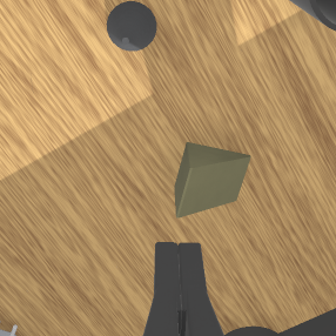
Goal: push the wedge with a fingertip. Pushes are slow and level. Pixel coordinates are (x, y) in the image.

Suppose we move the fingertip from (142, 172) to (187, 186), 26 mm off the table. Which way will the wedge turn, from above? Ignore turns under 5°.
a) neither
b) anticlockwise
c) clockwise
b
